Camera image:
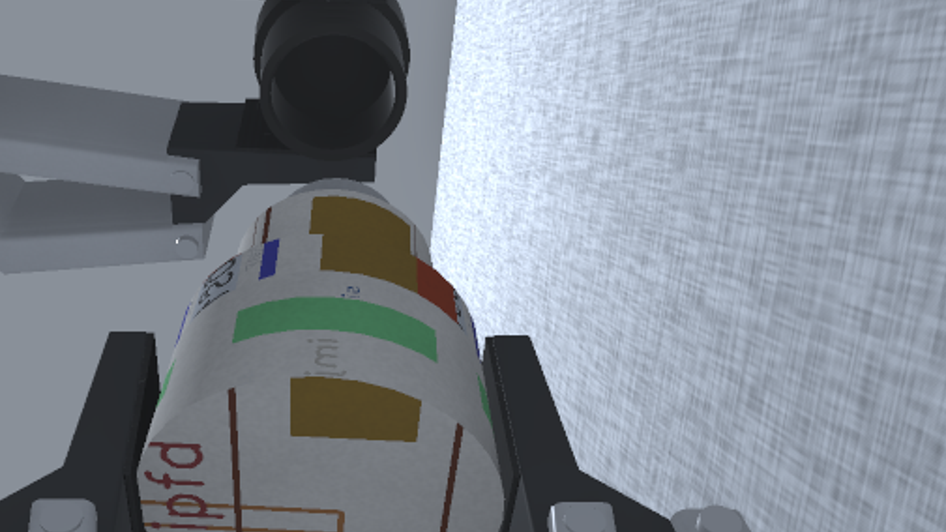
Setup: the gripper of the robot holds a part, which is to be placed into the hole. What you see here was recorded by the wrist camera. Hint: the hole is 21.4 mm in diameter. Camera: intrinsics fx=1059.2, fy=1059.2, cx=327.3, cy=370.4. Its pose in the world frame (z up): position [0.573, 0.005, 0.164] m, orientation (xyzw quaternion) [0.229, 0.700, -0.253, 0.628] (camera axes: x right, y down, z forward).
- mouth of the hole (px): (333, 95)
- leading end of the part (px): (337, 229)
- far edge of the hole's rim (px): (335, 151)
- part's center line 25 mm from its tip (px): (330, 328)
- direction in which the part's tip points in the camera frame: [0.04, -0.68, 0.73]
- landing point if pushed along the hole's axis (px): (334, 166)
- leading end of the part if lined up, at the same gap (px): (335, 156)

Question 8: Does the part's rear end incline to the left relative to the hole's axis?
yes

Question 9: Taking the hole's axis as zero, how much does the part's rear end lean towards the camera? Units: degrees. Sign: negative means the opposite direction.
-2

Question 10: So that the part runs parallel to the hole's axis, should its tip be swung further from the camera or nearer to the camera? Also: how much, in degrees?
2° further

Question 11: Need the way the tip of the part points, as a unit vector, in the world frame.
[0.12, -0.99, -0.06]

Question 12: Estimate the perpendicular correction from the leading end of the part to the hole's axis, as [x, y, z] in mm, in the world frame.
[-13.4, -2.1, 1.7]

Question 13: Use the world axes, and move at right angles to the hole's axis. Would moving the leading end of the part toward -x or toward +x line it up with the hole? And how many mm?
13.4 mm -x

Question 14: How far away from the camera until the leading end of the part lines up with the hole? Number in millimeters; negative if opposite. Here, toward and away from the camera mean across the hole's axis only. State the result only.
-13.7

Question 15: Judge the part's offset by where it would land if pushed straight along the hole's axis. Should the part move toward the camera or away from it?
toward

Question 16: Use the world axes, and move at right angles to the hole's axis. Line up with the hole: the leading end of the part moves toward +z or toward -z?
+z
